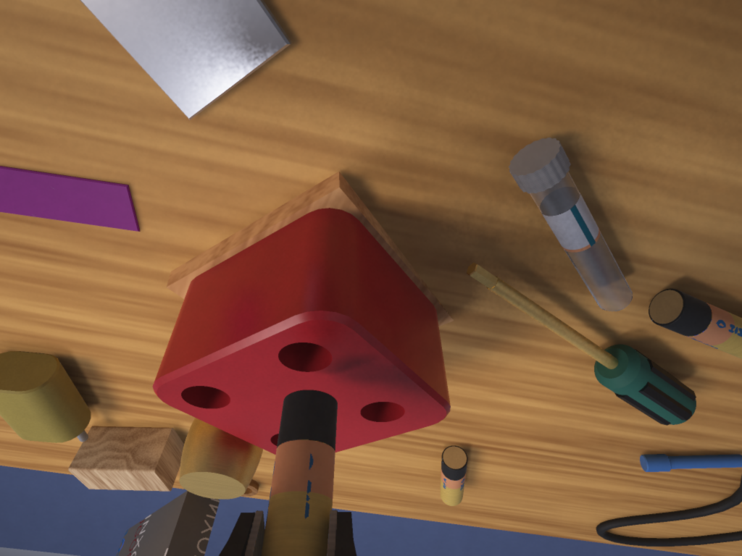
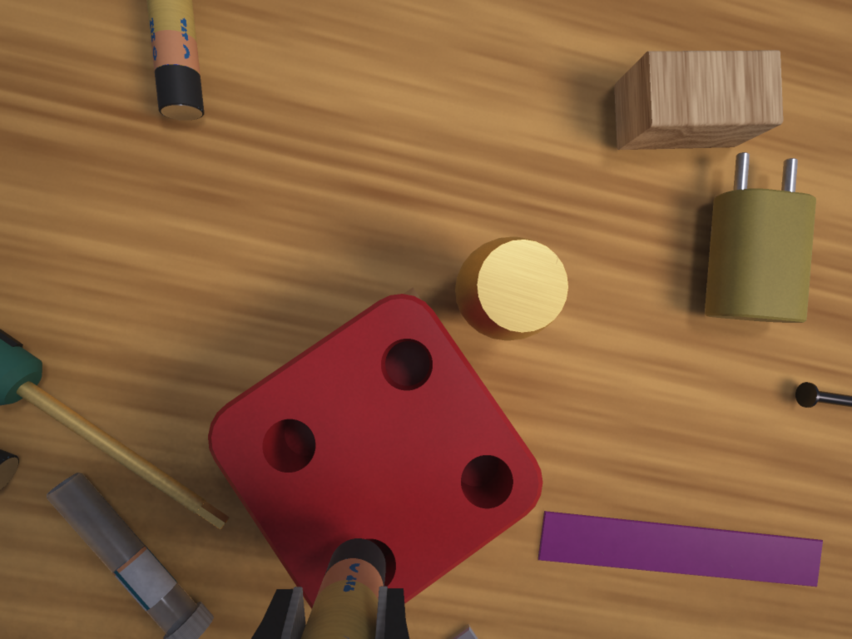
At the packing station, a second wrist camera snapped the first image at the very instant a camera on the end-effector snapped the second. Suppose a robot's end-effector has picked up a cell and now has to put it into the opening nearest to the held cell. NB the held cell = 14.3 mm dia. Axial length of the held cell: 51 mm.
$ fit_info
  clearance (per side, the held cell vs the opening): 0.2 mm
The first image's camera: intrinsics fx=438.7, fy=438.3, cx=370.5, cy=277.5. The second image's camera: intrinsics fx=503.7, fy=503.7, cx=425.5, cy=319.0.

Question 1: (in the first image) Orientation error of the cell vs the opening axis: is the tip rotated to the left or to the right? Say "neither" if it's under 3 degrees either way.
neither

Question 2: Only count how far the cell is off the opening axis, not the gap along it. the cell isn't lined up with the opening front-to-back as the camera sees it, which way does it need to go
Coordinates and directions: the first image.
forward, toward the camera
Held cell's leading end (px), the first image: [310, 402]
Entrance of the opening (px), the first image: [305, 357]
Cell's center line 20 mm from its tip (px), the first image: [303, 480]
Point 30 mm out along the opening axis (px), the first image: [293, 469]
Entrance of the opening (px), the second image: [369, 566]
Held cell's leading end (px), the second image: [357, 566]
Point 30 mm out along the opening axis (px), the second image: [357, 623]
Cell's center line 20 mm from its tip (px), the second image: [348, 605]
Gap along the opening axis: 11.0 mm
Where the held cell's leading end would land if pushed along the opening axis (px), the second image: [362, 550]
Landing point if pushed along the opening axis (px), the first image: [313, 366]

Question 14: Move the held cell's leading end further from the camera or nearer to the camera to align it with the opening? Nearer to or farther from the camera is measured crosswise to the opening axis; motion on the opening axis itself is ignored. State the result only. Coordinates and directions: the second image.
Further

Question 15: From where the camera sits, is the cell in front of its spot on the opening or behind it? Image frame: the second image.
in front
